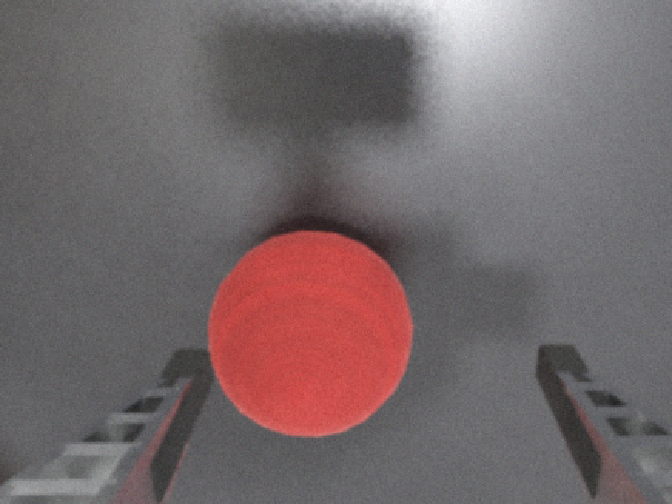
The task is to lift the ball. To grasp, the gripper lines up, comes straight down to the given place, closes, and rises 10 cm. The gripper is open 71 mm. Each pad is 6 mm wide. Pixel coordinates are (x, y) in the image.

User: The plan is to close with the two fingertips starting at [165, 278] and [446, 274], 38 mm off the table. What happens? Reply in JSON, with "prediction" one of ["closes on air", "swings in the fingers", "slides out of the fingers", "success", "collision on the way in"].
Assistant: {"prediction": "slides out of the fingers"}
